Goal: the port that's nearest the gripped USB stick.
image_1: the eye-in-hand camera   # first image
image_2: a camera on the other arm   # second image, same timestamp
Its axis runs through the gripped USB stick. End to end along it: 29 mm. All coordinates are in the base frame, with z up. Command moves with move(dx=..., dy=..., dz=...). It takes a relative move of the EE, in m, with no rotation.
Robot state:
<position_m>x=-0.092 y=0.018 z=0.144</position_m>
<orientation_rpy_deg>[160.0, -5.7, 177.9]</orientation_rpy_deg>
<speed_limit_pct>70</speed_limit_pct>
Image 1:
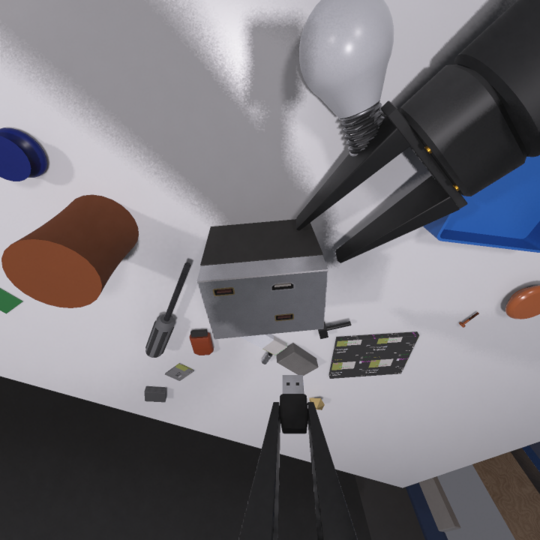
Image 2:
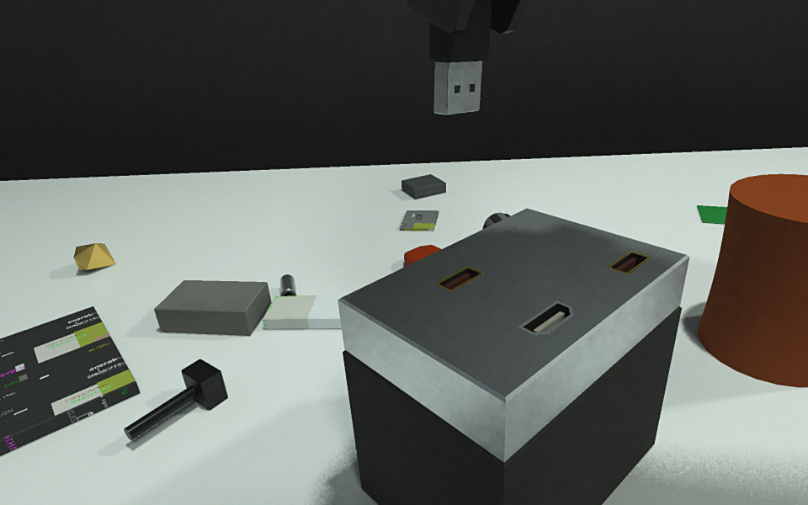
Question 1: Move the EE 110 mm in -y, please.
move(dx=0.000, dy=-0.110, dz=0.000)

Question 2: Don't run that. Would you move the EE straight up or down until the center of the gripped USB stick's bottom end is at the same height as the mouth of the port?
move(dx=0.000, dy=0.000, dz=-0.047)

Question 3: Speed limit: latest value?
70%
